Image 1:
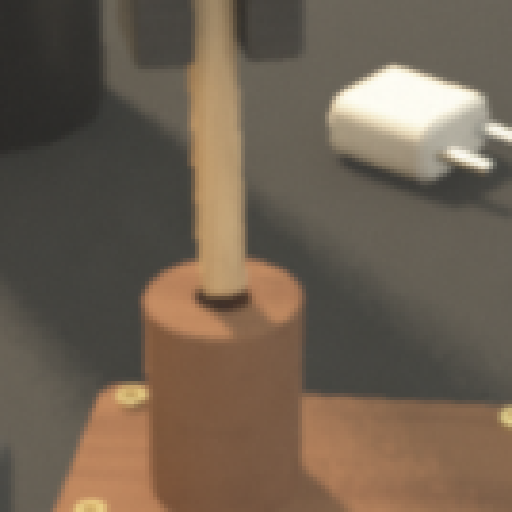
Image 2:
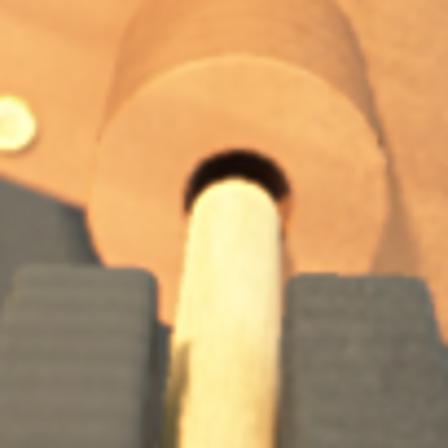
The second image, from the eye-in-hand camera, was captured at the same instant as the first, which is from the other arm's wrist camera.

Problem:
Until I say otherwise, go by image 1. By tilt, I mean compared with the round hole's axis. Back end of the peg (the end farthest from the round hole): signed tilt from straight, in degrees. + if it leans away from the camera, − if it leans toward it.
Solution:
3°
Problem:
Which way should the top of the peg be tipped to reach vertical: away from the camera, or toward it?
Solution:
toward
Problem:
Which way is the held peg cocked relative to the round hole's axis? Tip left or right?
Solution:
right
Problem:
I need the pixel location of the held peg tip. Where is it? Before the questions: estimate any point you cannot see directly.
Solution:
(223, 288)
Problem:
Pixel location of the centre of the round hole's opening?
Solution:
(223, 295)
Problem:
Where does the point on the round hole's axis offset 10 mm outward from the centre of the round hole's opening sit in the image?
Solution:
(222, 230)
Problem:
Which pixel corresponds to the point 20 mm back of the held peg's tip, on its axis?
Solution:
(216, 150)
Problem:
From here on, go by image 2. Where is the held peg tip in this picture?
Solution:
(235, 222)
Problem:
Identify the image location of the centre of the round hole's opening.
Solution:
(238, 203)
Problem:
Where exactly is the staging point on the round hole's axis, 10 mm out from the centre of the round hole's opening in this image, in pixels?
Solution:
(237, 257)
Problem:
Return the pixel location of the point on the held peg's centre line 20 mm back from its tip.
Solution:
(227, 324)
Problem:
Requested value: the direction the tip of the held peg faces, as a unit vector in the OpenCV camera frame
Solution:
[0.03, -0.17, 0.99]
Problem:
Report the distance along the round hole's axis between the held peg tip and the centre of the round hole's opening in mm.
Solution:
2 mm
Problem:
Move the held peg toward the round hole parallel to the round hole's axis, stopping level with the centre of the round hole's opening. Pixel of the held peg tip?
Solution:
(235, 213)
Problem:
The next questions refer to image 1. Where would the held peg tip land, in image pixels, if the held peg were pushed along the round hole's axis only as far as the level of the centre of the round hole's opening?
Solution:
(223, 299)
